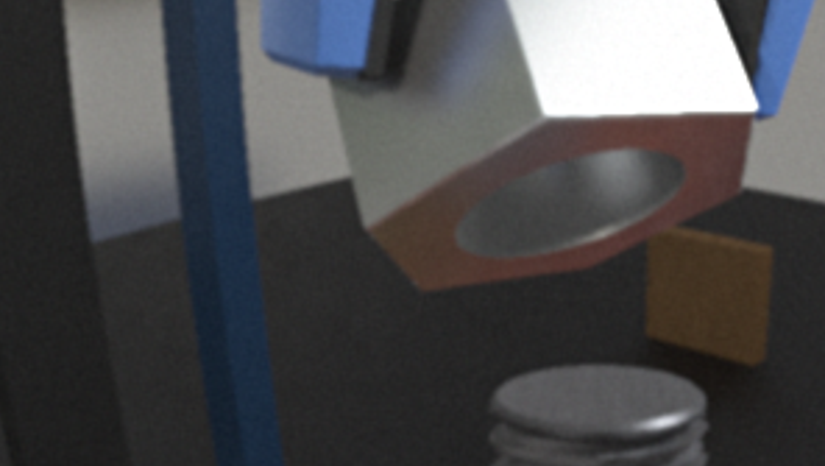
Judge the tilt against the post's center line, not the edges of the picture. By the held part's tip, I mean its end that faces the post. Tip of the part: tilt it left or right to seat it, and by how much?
Left by 16°
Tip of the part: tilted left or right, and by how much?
Right by 16°
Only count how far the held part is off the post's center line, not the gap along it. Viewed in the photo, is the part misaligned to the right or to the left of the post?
Left
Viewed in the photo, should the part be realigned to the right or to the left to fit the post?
Right
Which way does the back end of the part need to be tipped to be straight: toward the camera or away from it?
The back end needs to be tipped toward the camera.
